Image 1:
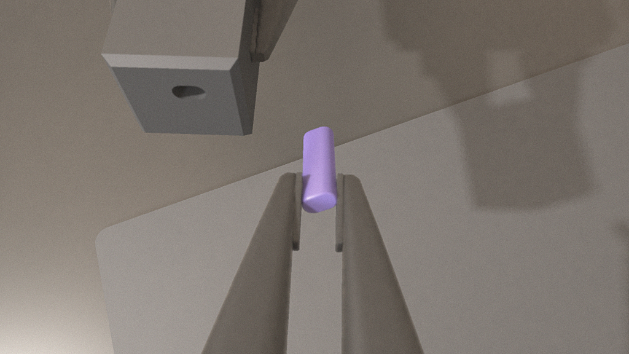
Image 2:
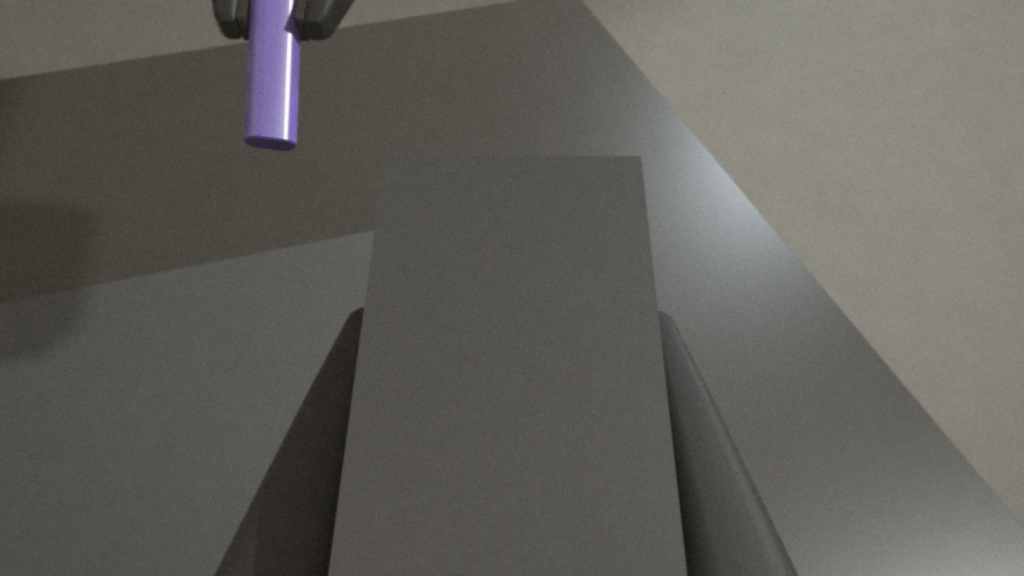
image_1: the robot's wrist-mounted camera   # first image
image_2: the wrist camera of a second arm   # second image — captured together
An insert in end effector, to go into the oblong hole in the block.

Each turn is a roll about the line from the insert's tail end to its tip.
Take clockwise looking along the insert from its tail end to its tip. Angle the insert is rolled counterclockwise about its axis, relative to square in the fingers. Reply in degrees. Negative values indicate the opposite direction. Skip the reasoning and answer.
24

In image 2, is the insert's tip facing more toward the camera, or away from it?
Toward
